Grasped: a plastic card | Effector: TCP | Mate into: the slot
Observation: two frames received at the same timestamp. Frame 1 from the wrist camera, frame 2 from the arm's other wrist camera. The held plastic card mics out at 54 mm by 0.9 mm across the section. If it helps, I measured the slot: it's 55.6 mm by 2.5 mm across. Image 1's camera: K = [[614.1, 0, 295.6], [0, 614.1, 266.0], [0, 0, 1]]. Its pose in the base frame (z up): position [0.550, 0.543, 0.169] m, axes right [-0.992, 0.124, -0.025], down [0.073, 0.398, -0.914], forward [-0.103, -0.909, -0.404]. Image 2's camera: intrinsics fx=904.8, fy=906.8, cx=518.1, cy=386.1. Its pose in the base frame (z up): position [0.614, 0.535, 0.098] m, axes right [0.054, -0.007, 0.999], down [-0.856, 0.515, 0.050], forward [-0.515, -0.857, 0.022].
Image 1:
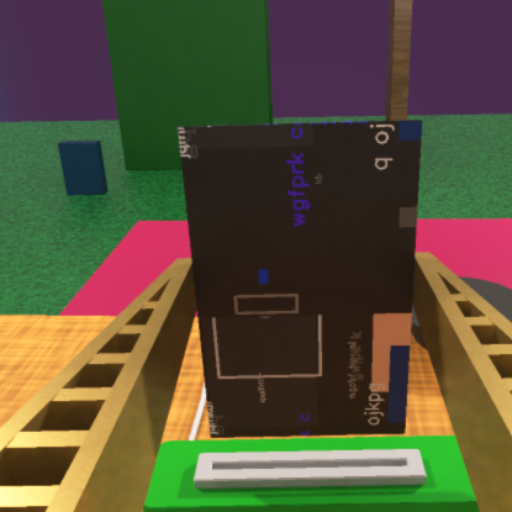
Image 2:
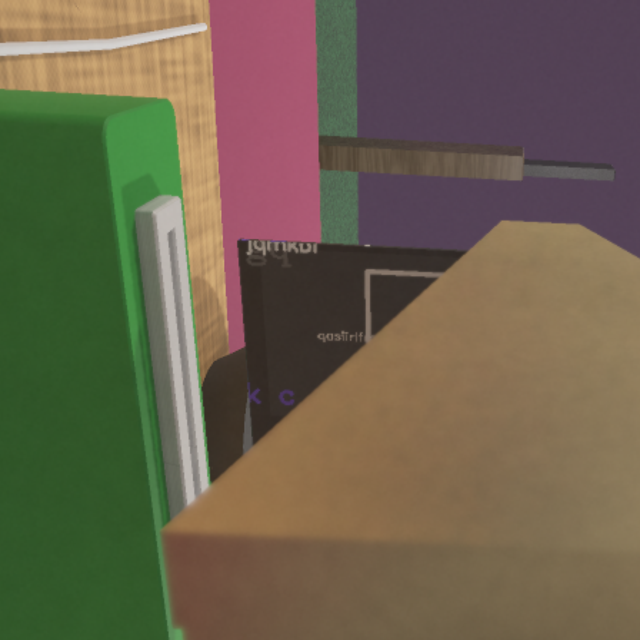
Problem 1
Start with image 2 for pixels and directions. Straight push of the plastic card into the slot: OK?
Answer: Yes. It's lined up and straight, so slide it straight in.
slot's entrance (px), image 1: (309, 463)
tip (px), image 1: (307, 435)
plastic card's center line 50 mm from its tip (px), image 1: (303, 271)
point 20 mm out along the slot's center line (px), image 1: (308, 406)
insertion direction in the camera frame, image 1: [0.03, 0.91, 0.40]
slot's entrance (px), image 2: (188, 396)
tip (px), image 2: (249, 398)
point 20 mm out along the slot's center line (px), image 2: (308, 402)
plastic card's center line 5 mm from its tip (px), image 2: (279, 399)
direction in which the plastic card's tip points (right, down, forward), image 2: [-1.00, -0.05, -0.02]
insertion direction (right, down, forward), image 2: [-1.00, -0.05, -0.02]
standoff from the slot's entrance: 0.0102 m
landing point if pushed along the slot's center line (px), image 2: (187, 395)
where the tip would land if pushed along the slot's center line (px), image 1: (308, 464)
